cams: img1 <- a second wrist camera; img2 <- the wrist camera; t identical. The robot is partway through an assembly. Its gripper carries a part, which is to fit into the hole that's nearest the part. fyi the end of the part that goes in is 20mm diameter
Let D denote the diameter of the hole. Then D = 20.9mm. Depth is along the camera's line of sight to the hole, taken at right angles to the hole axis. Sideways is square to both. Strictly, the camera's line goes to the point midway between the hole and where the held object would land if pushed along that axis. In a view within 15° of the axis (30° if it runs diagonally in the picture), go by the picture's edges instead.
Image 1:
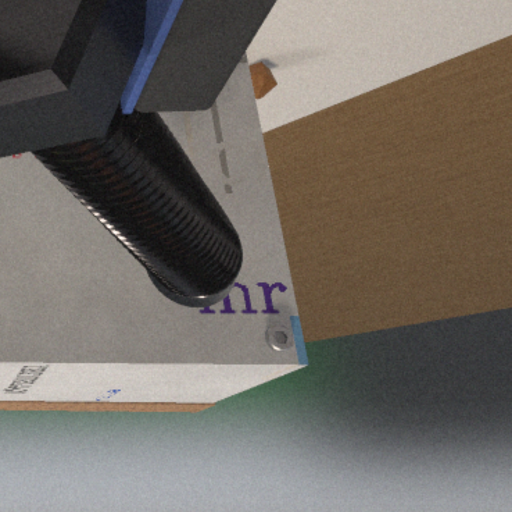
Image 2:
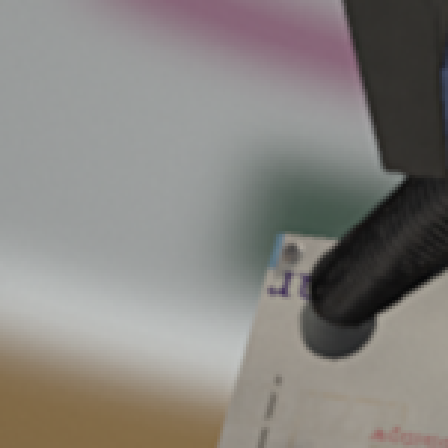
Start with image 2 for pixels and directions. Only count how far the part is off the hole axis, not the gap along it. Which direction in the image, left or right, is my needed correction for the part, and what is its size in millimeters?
Left, 4 mm

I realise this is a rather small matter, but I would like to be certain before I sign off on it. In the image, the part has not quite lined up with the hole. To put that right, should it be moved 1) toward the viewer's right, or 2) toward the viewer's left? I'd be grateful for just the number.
2

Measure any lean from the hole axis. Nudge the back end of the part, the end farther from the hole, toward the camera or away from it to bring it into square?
Away from it

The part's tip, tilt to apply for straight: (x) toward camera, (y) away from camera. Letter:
x

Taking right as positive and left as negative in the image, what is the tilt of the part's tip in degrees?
-21°

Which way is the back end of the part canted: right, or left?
It's canted right.
